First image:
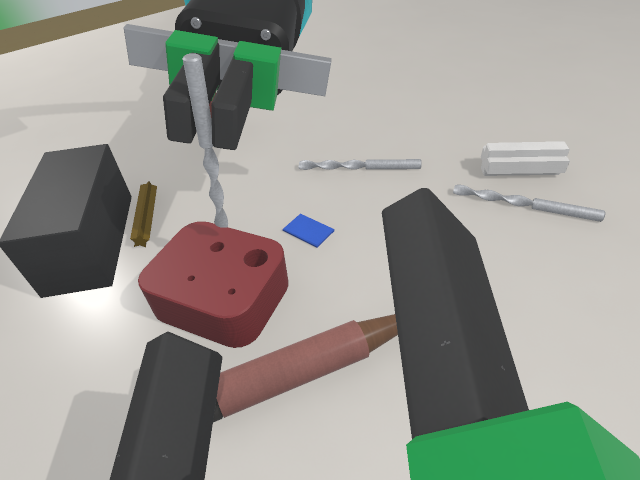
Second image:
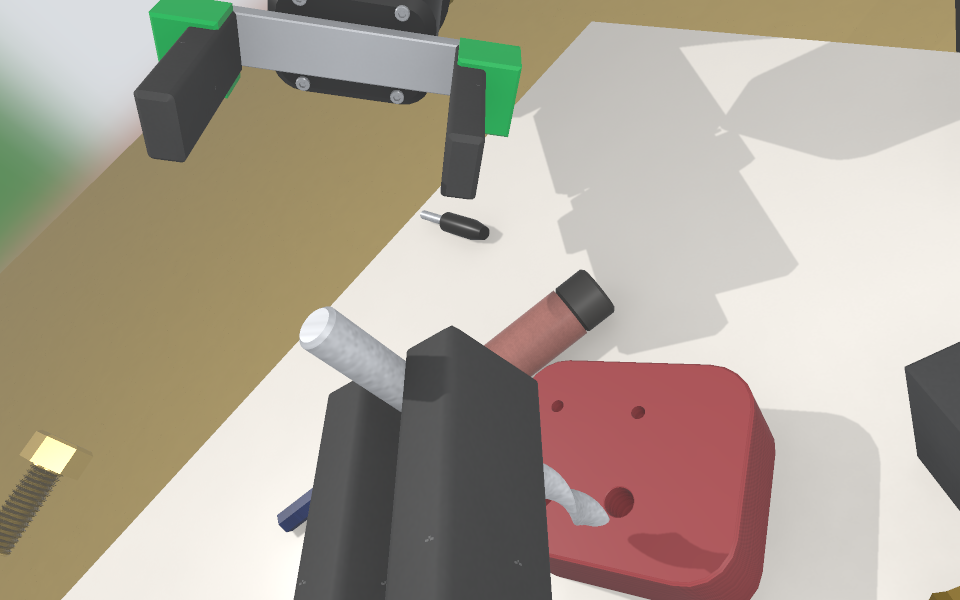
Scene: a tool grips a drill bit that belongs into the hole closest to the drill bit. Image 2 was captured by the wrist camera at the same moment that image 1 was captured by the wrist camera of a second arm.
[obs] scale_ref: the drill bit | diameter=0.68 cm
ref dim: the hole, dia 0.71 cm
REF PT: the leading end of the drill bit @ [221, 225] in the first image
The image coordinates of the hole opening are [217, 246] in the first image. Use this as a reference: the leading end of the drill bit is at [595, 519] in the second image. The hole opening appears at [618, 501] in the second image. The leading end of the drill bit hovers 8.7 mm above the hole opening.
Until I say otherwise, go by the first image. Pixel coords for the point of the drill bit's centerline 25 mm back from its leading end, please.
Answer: [214, 185]
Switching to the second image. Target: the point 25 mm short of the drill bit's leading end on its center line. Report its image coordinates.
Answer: [536, 478]
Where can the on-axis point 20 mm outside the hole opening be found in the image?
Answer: [584, 468]
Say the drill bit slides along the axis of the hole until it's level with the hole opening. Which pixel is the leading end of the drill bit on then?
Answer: [610, 532]
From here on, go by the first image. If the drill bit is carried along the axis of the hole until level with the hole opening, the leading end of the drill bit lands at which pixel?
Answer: [225, 237]
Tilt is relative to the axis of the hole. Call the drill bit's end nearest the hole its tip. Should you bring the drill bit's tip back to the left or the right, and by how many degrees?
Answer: The right, 4°
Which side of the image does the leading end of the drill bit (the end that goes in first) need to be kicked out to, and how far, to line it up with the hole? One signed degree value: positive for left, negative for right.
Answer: -4°
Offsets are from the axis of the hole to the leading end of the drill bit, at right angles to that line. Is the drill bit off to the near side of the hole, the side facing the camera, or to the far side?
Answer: far
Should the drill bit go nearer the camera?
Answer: Yes
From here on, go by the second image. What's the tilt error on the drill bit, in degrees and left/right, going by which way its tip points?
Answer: 4° right
